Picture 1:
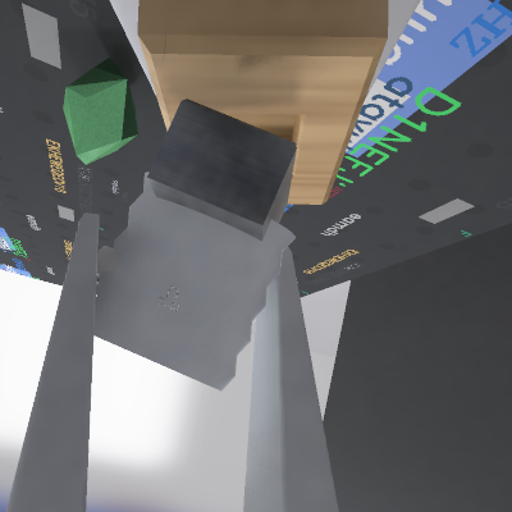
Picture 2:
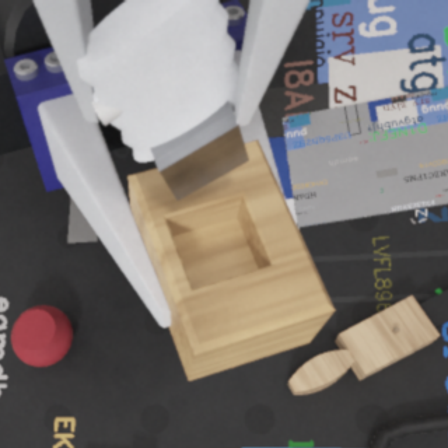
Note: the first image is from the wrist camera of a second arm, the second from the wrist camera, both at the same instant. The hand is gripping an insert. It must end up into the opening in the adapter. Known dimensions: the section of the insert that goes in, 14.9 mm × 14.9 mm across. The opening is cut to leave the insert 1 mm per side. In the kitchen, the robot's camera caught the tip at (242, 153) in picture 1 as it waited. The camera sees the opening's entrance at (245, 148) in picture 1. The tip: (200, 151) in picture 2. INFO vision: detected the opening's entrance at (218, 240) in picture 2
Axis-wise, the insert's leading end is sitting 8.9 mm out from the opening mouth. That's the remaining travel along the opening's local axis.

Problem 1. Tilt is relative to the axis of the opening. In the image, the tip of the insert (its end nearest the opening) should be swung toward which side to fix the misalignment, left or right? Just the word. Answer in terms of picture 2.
left
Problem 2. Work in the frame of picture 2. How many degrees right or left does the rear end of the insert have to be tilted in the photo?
19° right.
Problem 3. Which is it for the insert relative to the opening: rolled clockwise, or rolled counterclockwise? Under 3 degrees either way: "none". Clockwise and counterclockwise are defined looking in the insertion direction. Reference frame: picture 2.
none
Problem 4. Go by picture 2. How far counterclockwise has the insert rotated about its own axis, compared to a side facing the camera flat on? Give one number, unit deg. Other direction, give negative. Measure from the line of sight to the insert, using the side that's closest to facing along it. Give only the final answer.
-1
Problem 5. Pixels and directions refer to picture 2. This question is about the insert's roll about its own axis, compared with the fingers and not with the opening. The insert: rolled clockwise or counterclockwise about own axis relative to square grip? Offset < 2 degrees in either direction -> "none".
Counterclockwise
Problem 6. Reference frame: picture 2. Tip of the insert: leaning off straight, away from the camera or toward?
Away
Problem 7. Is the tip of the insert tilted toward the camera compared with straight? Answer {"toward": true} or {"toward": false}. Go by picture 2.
{"toward": false}
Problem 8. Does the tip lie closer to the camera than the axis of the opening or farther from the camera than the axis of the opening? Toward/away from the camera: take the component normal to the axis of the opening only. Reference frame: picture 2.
Farther
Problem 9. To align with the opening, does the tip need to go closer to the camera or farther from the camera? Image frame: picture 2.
Closer
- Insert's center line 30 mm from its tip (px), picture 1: (152, 357)
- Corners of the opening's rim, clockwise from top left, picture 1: (187, 114), (301, 116), (291, 175), (200, 174)
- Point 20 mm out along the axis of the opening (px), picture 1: (241, 266)
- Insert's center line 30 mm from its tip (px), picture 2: (140, 18)
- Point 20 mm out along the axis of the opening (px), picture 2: (233, 168)
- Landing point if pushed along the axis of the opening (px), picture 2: (196, 183)
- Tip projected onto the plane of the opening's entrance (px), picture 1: (244, 89)
